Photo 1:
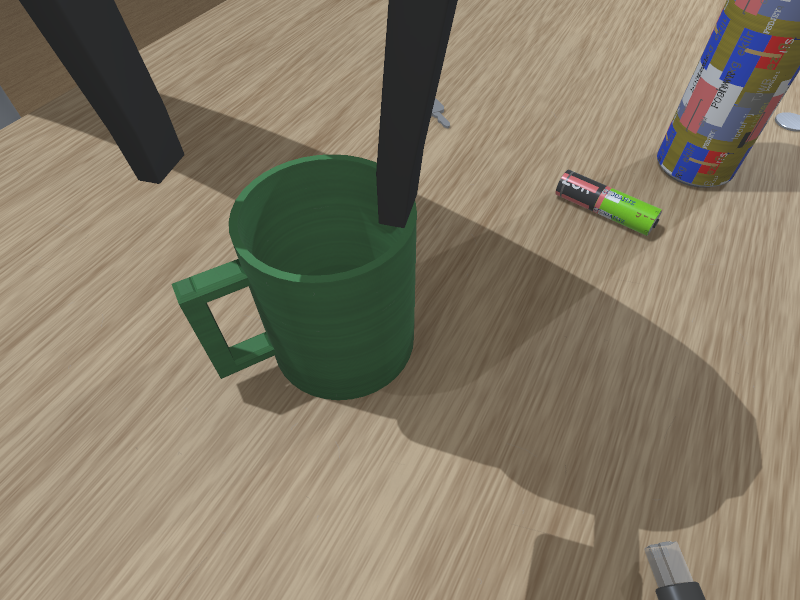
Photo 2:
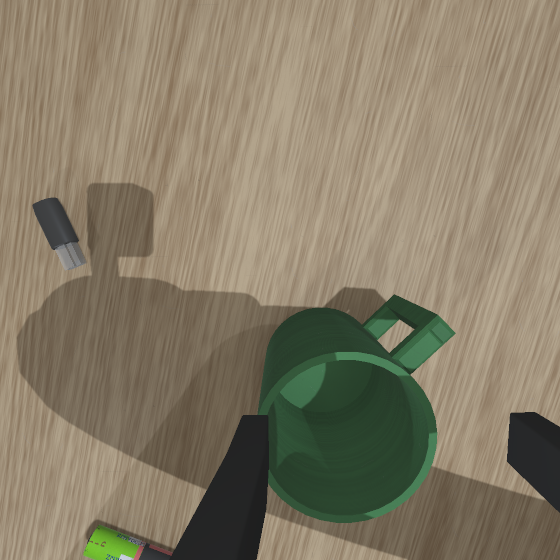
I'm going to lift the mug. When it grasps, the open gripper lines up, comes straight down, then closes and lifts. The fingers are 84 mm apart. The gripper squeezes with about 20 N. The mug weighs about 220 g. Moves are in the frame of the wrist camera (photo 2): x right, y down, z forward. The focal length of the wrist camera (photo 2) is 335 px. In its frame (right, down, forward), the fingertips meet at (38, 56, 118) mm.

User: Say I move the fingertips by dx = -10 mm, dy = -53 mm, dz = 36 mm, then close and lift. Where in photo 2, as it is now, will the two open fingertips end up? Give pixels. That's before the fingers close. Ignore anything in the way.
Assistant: (248, 286) and (432, 284)

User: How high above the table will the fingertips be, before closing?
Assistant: 73 mm

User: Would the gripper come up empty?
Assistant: Yes.
